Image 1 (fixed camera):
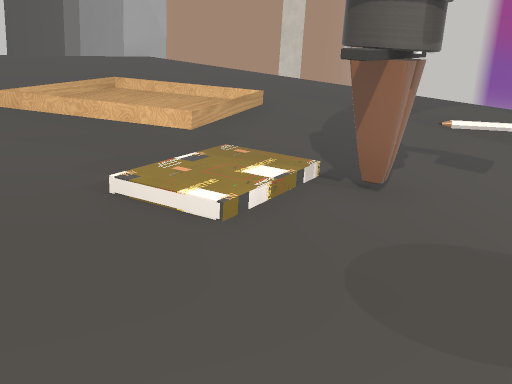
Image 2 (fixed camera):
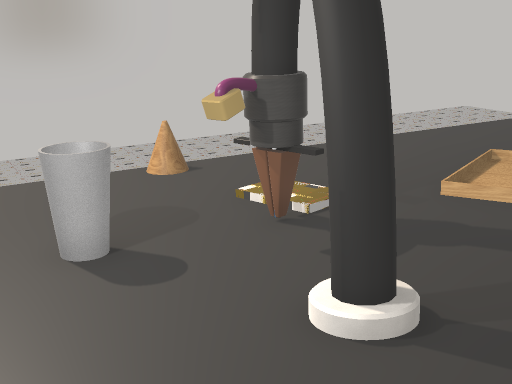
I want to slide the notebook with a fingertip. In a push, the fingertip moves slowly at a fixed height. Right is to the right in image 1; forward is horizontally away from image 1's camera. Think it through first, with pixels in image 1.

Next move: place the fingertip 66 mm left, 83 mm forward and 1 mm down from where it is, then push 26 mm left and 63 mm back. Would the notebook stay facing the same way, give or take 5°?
Center of mass: [224, 175]
Path: [273, 151] to [240, 168]
The line of the push goes through the center of mass.
That leaves almost no lever to turn it.
Answer: Yes
